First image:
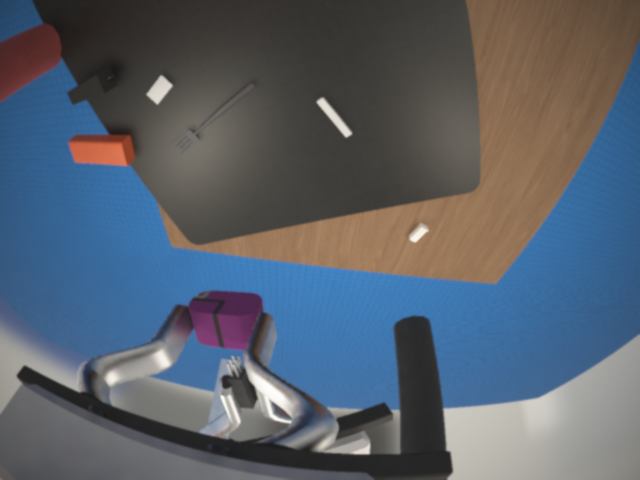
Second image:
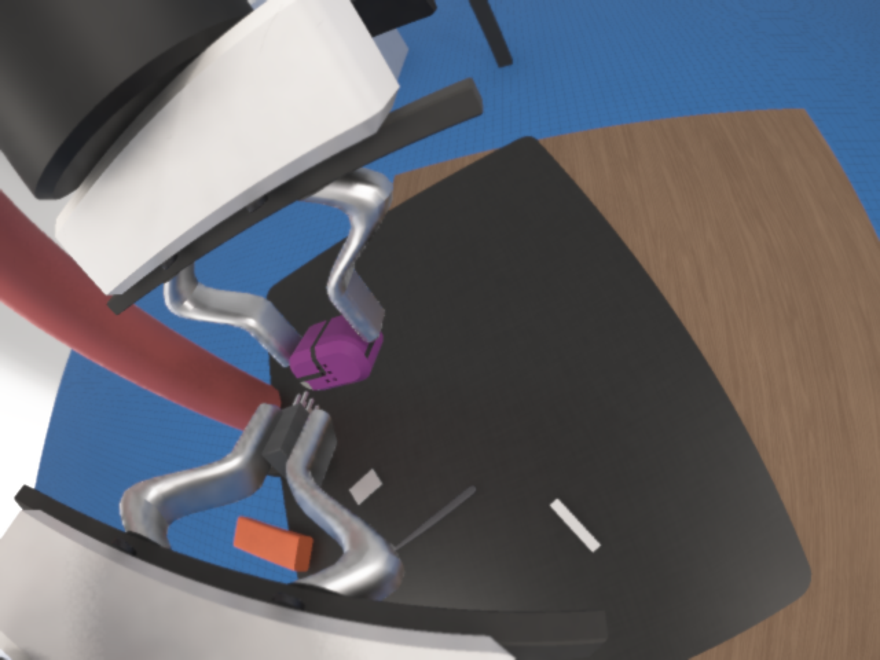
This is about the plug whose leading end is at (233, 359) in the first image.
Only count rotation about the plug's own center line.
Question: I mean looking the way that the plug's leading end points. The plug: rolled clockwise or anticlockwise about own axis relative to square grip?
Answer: Anticlockwise

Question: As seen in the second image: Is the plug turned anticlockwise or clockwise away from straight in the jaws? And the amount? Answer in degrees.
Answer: Anticlockwise, 26°

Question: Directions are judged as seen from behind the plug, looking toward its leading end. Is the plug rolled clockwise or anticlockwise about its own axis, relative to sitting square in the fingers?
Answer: Anticlockwise

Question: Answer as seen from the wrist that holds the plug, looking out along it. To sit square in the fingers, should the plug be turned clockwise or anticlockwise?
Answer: Clockwise
